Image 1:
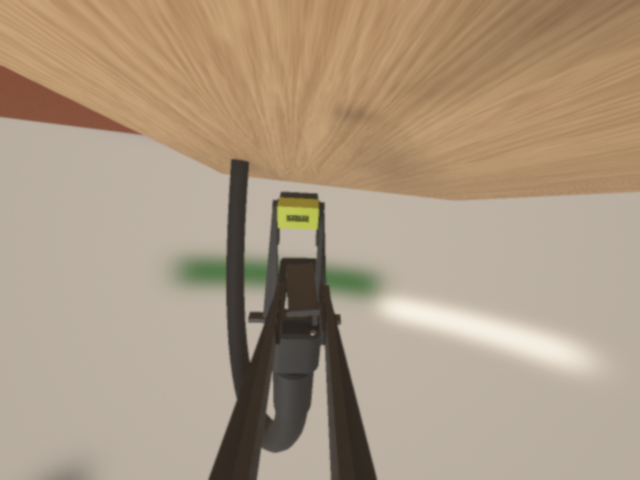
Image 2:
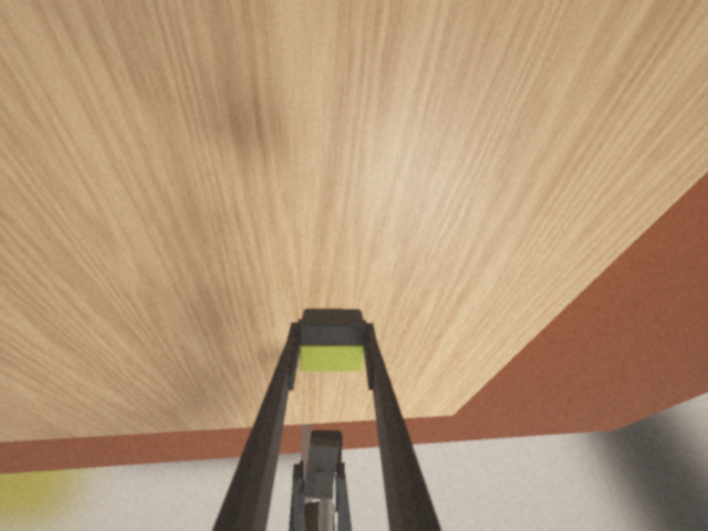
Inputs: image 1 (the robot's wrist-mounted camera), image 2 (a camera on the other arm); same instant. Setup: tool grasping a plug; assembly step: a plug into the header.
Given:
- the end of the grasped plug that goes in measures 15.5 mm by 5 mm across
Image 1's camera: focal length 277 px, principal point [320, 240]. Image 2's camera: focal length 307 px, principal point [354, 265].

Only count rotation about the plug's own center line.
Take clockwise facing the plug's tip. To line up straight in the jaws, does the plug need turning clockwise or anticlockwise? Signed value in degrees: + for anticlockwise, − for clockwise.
-0.7
